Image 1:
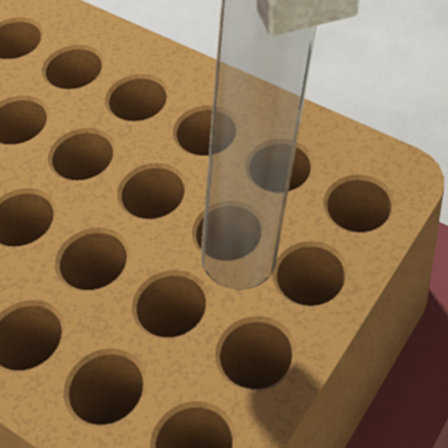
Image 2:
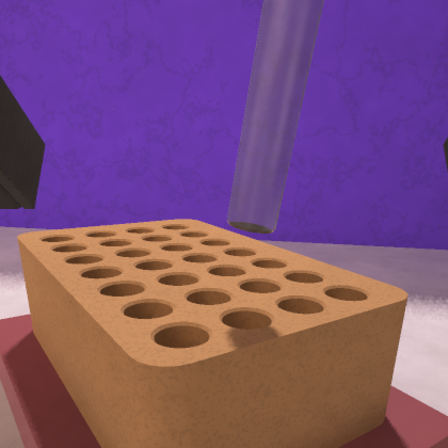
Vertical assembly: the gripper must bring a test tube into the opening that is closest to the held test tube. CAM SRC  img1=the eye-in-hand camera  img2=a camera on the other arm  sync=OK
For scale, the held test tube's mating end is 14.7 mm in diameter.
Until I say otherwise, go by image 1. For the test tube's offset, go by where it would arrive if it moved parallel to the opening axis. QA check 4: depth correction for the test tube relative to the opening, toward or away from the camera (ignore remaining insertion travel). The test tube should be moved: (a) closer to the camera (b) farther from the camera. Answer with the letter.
a
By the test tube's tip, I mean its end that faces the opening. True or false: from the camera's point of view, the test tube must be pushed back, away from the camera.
False
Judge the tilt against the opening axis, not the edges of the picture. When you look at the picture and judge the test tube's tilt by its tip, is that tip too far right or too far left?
The tip is too far left.
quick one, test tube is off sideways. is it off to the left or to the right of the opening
to the left
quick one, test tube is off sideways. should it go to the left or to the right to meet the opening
to the right
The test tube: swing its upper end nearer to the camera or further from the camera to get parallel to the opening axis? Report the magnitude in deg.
nearer, 1.9 degrees
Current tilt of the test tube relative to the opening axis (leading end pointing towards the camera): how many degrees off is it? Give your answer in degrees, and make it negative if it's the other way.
+1.9
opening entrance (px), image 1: (255, 352)
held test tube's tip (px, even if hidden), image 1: (238, 260)
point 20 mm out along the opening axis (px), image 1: (250, 304)
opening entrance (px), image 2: (246, 317)
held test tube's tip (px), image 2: (250, 227)
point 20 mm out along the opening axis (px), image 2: (249, 254)
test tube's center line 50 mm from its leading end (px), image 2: (287, 33)
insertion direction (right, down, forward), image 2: [-0.03, 0.92, 0.38]
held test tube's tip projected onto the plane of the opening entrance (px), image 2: (247, 310)
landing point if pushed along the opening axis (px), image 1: (246, 328)
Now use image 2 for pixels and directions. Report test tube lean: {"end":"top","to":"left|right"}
{"end":"top","to":"right"}
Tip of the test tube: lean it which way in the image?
Right
